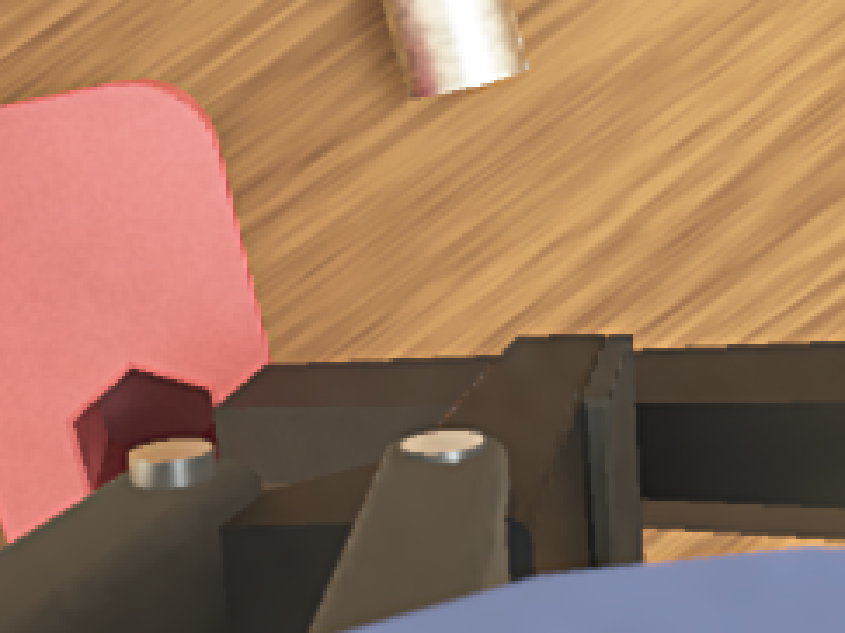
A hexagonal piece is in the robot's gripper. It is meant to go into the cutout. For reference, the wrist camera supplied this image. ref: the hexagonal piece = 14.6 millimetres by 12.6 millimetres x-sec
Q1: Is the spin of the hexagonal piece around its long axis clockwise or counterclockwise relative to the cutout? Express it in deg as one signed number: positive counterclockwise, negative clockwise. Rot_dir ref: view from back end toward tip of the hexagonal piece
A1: -9

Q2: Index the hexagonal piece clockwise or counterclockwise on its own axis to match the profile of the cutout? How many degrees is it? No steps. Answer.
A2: Counterclockwise, 9°

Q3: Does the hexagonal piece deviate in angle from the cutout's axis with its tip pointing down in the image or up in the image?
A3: Down

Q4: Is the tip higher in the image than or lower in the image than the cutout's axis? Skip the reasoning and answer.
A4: Higher

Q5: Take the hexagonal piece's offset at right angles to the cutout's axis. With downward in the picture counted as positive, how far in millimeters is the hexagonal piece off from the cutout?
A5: -3 mm

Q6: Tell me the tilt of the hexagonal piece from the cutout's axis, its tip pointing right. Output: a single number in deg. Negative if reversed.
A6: -28
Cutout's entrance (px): (151, 443)
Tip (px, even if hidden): (268, 435)
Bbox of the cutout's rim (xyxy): [74, 370, 226, 515]
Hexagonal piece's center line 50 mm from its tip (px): (568, 438)
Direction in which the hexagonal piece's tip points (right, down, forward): [-0.66, 0.03, 0.75]

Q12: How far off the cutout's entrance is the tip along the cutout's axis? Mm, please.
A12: Unclear when looking along the axis: about 0 to 23 mm. A side view would help.
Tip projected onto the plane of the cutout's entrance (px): (265, 412)
